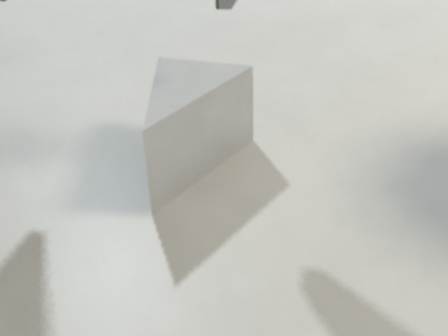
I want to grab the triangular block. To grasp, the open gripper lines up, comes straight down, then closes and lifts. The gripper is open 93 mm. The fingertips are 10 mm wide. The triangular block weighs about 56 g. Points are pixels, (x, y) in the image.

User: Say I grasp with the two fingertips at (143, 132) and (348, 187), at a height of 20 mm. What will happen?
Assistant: It's held firmly, and lifts cleanly.
